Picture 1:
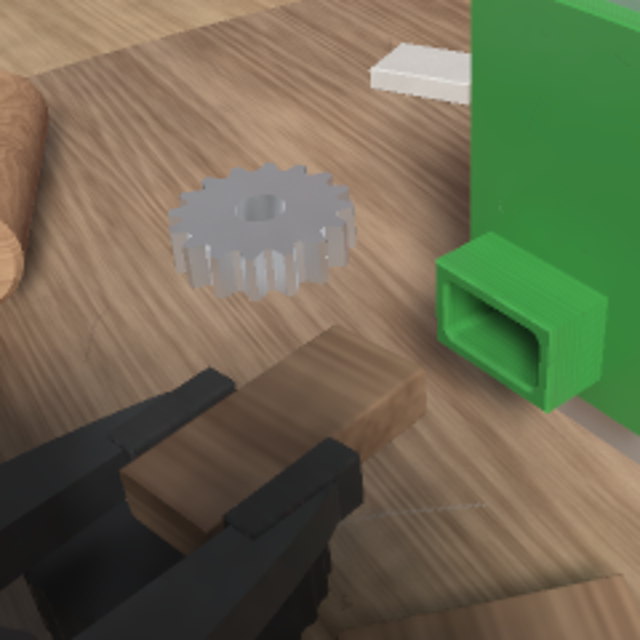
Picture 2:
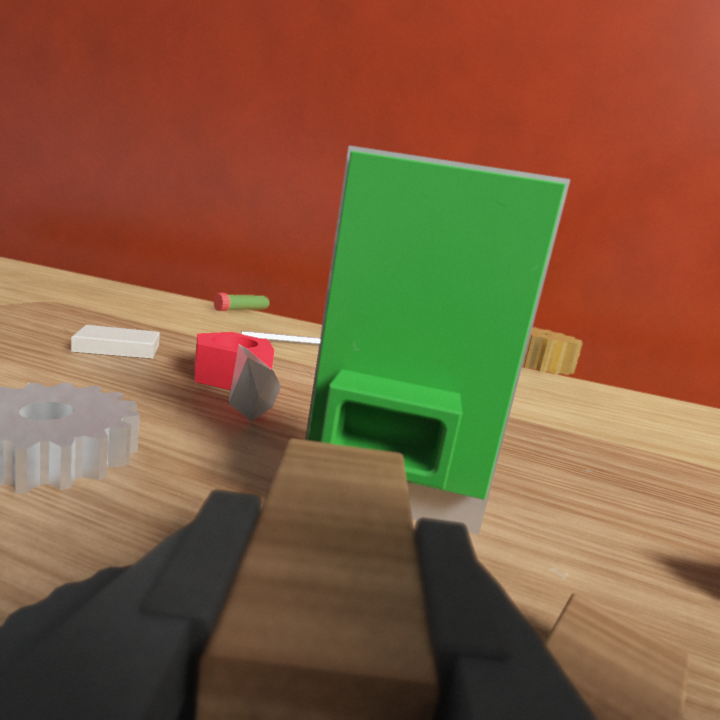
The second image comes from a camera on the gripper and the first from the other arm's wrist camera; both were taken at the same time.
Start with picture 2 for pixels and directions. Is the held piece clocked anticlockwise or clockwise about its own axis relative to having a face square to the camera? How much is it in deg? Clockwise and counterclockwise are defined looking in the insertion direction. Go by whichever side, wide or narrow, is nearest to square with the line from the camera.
Clockwise, 1 degree
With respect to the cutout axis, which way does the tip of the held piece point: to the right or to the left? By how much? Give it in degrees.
Left, 8 degrees
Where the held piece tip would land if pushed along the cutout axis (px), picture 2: (360, 431)
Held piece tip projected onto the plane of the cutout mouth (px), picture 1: (465, 320)
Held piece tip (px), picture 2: (342, 471)
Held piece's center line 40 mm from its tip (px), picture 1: (207, 493)
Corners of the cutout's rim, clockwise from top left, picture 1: (445, 281), (537, 338), (534, 393), (446, 334)
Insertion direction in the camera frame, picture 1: [0.75, -0.43, 0.50]
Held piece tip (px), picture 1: (379, 368)
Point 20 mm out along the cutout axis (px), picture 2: (375, 478)
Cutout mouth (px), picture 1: (489, 336)
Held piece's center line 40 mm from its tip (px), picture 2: (322, 641)
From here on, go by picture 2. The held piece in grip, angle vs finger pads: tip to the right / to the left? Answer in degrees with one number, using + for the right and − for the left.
0
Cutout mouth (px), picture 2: (387, 438)
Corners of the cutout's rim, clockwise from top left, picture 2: (340, 401), (445, 423), (433, 474), (332, 451)
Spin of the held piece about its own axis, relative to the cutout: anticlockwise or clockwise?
Anticlockwise
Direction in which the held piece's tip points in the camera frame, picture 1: [0.65, -0.49, 0.58]
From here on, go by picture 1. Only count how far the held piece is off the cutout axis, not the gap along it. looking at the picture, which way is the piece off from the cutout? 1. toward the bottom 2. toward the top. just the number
2
